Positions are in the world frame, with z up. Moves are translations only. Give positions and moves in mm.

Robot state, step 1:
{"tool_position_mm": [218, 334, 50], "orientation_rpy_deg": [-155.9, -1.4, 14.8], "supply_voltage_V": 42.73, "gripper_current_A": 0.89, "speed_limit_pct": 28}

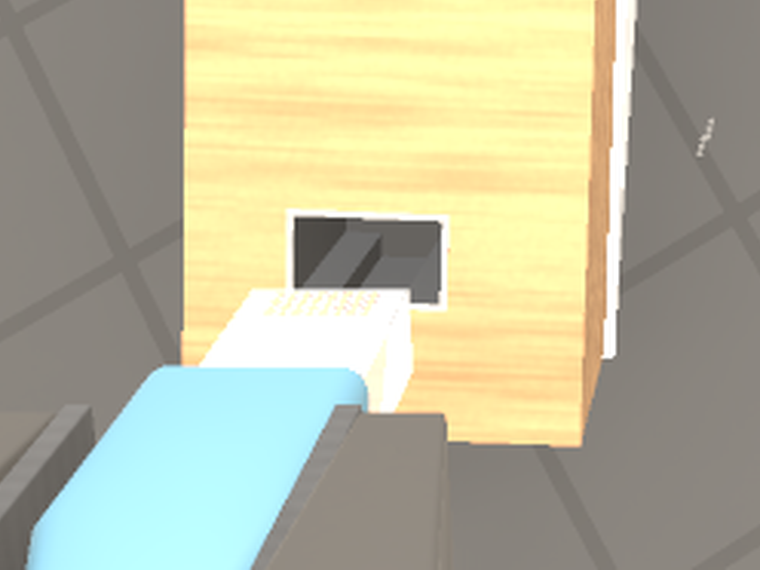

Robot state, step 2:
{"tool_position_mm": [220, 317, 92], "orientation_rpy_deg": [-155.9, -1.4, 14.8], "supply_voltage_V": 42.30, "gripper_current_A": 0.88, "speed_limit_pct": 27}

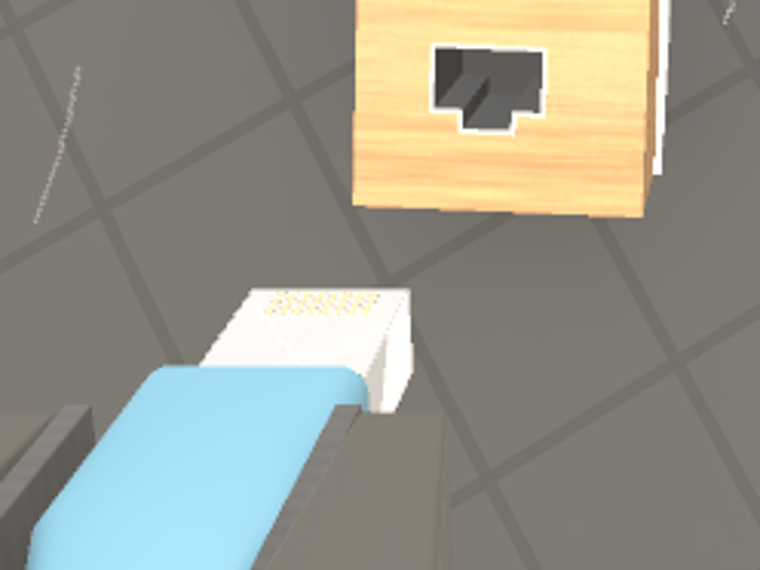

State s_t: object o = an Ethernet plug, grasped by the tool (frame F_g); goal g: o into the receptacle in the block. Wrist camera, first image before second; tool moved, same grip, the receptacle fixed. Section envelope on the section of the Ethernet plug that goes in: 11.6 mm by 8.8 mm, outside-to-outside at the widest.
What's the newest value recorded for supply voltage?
42.30 V
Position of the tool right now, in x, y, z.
[220, 317, 92]
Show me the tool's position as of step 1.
[218, 334, 50]
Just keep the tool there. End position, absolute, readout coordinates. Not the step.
[220, 317, 92]
